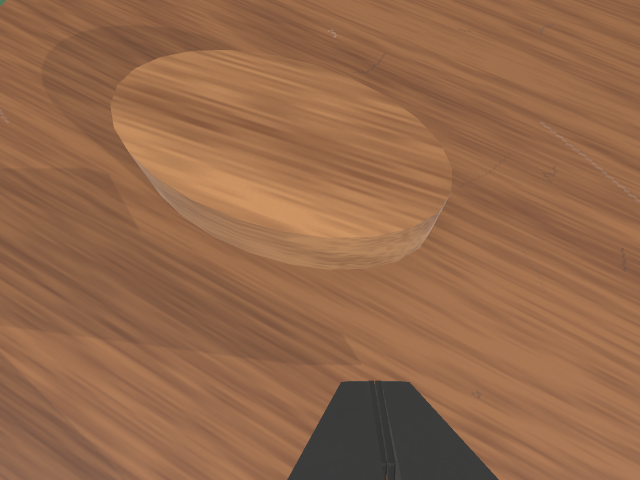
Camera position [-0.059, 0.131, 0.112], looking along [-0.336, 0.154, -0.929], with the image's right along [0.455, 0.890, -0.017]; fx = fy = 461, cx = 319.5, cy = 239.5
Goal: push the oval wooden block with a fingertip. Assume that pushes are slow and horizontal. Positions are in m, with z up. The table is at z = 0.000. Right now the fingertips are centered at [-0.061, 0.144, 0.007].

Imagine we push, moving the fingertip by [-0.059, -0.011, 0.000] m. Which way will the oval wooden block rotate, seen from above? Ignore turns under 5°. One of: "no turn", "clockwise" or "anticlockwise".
clockwise

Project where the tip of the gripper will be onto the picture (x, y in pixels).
[222, 195]

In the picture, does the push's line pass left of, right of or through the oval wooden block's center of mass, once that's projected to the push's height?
Left of it

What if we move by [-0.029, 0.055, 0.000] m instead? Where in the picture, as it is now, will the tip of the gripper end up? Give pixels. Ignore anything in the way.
[505, 177]
